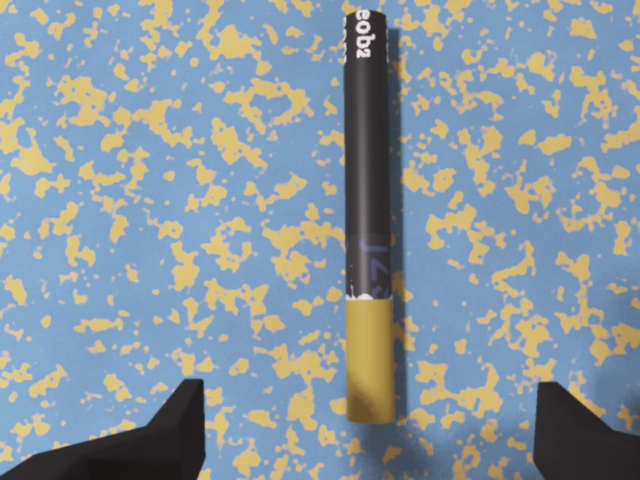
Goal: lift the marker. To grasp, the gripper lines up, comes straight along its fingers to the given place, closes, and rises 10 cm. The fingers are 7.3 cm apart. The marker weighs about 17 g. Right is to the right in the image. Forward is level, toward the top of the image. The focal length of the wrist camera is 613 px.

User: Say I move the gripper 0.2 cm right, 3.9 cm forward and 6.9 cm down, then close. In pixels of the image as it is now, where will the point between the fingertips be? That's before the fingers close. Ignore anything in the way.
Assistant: (359, 264)

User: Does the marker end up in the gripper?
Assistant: Yes.

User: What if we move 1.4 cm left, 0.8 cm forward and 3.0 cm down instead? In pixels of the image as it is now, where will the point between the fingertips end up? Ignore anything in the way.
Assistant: (309, 370)

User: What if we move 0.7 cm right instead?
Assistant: (402, 423)

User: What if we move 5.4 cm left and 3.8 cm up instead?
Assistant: (46, 466)

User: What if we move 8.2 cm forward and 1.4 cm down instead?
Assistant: (362, 84)
